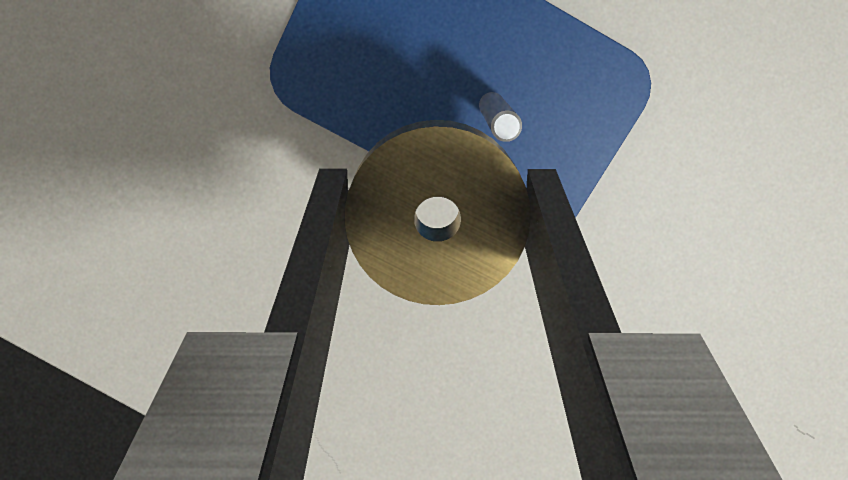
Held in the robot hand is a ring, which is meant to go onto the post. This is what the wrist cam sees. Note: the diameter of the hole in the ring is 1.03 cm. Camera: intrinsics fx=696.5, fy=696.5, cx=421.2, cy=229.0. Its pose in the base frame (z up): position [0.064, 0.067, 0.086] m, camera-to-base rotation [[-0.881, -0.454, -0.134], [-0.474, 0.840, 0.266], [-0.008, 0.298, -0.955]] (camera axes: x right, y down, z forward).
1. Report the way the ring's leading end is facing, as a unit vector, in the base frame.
[0.00, 0.00, -1.00]
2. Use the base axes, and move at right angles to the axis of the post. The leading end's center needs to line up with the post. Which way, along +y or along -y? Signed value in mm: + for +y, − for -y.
-23.5
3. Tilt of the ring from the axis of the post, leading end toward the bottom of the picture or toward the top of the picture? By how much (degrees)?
0°
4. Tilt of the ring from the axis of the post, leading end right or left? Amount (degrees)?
0°
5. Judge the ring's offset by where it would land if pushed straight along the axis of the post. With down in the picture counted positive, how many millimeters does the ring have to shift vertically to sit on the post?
-17.9 mm
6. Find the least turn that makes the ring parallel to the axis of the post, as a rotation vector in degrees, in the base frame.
[0, 0, 0]
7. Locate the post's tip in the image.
(506, 126)
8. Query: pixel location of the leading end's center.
(436, 207)
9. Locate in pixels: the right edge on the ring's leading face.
(524, 207)
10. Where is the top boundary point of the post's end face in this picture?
(507, 114)
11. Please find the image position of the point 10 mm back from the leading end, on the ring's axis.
(437, 219)
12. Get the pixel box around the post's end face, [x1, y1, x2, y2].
[494, 114, 519, 139]
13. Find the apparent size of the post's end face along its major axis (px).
26 px
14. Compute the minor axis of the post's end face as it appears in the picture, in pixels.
25 px
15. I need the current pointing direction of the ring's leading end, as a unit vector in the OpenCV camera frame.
[0.01, -0.30, 0.95]
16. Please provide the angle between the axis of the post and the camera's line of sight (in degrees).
11°
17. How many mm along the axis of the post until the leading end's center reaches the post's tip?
Hard to tell when looking along the axis: about 1 to 19 mm. A look from the side would help.
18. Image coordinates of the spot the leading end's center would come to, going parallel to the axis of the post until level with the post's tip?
(436, 200)
